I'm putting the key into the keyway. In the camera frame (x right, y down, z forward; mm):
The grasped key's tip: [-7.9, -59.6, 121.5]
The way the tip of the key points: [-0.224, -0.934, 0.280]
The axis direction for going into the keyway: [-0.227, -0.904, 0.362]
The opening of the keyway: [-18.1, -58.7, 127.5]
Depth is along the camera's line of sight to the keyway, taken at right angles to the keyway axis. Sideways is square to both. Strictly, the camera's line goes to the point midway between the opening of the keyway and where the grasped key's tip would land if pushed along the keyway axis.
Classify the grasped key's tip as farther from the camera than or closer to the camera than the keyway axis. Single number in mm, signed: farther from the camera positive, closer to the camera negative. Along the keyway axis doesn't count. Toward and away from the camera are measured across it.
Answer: -5
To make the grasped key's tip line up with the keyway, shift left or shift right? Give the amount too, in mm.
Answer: 10 mm left
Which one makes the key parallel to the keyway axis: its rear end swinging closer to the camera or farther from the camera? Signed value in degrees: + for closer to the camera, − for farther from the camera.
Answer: 5
